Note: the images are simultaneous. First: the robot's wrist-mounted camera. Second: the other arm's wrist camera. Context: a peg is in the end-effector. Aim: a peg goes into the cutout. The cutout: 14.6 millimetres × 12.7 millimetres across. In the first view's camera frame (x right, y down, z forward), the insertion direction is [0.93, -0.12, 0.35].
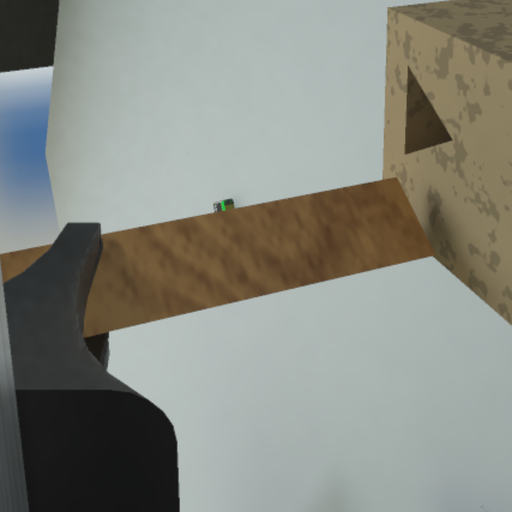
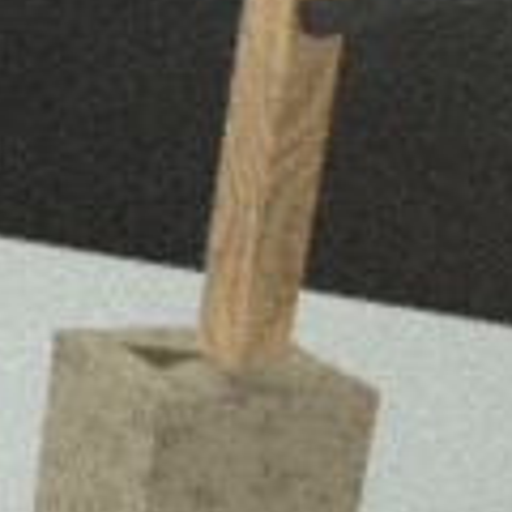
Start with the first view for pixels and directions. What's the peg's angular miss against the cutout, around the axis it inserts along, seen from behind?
2 degrees clockwise
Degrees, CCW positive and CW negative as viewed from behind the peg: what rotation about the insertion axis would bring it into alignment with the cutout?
2°
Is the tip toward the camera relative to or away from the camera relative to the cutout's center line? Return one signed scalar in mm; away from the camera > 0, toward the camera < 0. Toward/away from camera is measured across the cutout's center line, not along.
4.0
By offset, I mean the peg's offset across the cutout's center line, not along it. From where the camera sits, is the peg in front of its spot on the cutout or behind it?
behind
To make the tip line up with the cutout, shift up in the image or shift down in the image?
up
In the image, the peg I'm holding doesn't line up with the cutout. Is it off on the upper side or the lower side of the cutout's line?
lower
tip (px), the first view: (407,228)
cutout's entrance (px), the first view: (420,119)
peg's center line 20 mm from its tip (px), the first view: (282,256)
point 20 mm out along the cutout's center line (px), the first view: (297,141)
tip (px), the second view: (239,358)
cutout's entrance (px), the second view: (162,355)
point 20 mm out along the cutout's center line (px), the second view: (181,218)
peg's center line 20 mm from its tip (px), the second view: (261,216)
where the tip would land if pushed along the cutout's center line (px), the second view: (235,385)
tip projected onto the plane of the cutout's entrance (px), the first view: (430,223)
